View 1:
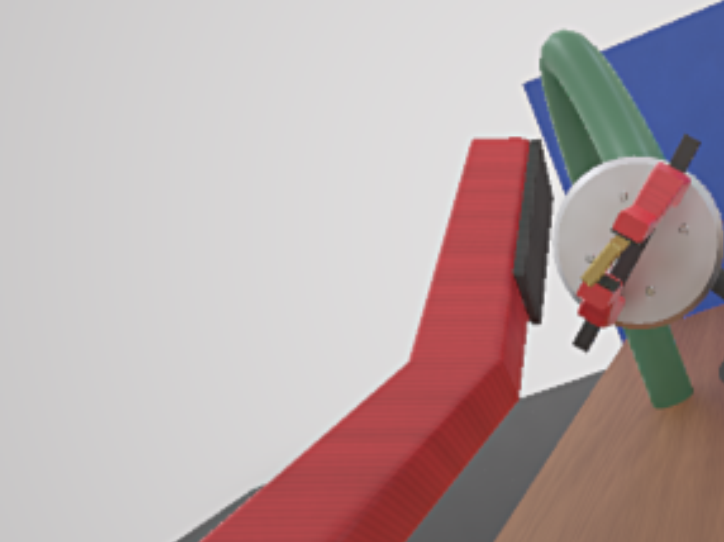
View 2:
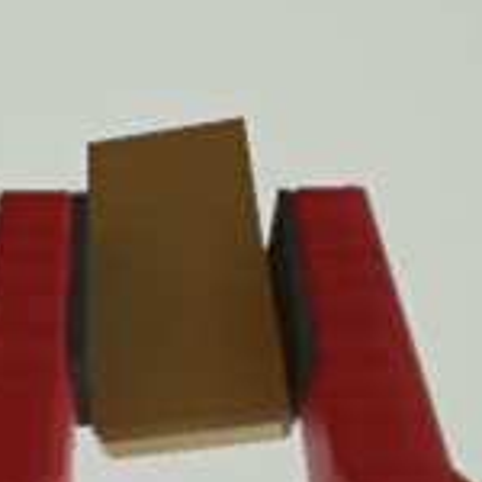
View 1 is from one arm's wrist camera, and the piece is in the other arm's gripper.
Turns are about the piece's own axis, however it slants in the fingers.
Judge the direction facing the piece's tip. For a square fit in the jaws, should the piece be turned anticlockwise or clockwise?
anticlockwise
